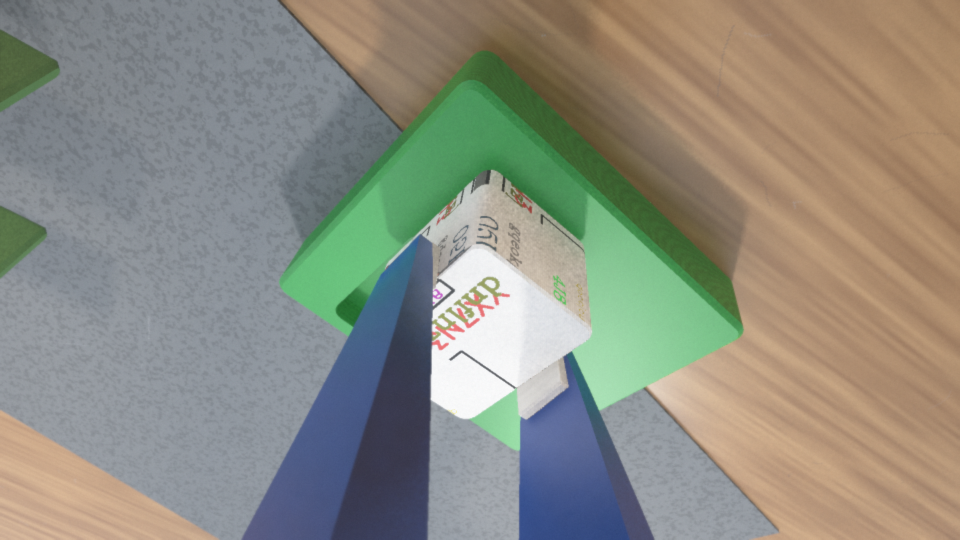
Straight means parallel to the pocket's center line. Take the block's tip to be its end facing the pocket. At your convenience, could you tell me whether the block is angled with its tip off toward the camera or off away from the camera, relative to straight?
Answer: Away

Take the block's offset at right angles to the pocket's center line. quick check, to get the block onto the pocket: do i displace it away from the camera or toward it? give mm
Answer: away from the camera, 26 mm

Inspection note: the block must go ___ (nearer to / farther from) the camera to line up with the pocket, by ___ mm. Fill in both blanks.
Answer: Farther from, 26 mm

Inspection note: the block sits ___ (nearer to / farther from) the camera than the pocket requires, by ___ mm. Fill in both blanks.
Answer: Nearer to, 26 mm

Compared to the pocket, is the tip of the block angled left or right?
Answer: Left.

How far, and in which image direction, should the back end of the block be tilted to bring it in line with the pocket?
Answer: 3.8° to the left

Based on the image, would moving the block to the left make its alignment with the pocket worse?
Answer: No

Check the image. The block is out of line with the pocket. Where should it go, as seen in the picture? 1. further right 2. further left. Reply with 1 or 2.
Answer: 2

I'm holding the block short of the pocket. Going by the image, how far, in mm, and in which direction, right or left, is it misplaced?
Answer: 12 mm, right
